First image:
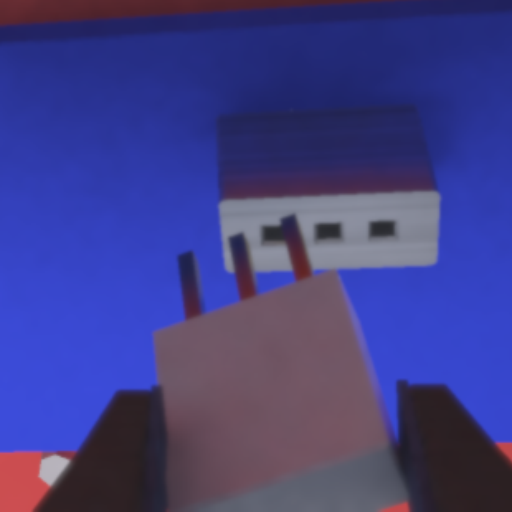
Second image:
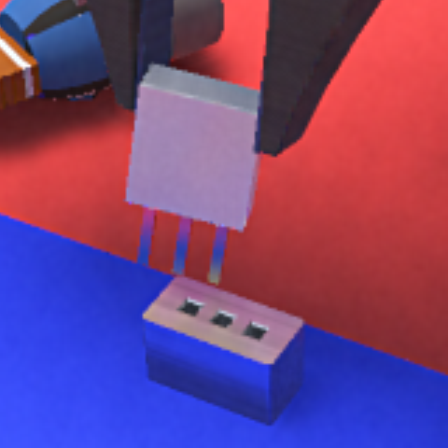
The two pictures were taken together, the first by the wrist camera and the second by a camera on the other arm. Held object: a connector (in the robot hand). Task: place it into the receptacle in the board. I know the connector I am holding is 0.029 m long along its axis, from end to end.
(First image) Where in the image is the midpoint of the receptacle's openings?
(329, 233)
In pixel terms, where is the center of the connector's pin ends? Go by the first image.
(238, 240)
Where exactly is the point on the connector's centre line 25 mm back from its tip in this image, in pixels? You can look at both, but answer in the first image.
(283, 463)
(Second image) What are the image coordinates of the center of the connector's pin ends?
(179, 270)
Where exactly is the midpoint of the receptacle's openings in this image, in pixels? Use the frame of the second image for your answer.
(223, 318)
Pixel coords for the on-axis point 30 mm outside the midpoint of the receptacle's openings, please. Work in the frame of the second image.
(216, 140)
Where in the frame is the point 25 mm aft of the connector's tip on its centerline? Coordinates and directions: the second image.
(203, 114)
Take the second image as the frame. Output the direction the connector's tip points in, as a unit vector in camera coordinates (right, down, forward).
[-0.18, 0.74, 0.64]
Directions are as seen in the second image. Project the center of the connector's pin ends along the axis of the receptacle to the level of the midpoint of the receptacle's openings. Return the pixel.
(180, 286)
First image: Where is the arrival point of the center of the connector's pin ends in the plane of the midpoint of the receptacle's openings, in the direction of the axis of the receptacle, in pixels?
(237, 215)
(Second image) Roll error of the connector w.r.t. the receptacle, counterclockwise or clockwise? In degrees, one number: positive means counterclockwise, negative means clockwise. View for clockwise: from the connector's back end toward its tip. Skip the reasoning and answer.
16
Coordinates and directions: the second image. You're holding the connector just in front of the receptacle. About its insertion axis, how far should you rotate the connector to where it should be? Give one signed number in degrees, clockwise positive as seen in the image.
+16°
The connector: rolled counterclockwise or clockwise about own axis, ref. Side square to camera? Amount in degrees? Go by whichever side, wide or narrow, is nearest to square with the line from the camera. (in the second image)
Clockwise, 9°
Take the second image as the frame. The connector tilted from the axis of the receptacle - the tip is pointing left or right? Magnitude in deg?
Left, 10°
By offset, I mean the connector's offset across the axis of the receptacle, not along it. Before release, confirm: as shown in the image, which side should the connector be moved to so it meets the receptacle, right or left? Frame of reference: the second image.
Right
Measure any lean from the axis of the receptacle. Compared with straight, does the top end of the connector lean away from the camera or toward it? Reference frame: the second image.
away
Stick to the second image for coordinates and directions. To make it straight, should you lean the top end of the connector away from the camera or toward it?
toward
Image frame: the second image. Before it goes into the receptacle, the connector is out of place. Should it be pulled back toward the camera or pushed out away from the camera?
Pulled back
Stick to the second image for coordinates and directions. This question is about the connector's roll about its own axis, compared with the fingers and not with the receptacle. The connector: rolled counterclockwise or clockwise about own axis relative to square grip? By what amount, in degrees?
Counterclockwise, 17°
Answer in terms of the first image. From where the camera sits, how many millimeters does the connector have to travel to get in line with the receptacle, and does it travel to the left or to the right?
8.5 mm, to the right
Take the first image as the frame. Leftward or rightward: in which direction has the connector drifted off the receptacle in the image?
Leftward
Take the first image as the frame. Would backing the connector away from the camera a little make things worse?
No
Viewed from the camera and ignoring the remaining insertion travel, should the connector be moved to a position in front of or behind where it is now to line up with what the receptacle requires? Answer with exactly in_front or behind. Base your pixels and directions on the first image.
behind
